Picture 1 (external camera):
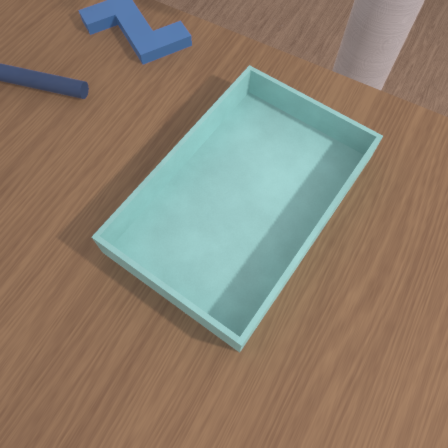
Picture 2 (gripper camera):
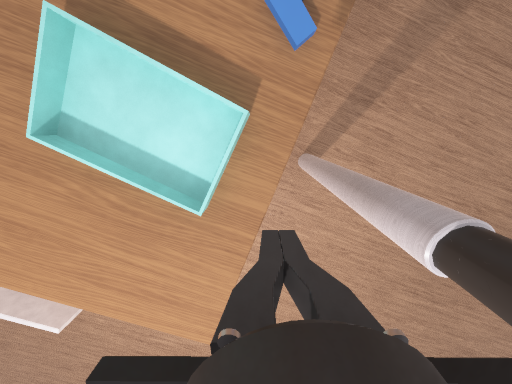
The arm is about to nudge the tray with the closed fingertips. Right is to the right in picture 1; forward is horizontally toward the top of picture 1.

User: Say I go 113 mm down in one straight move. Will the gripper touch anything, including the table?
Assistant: No.
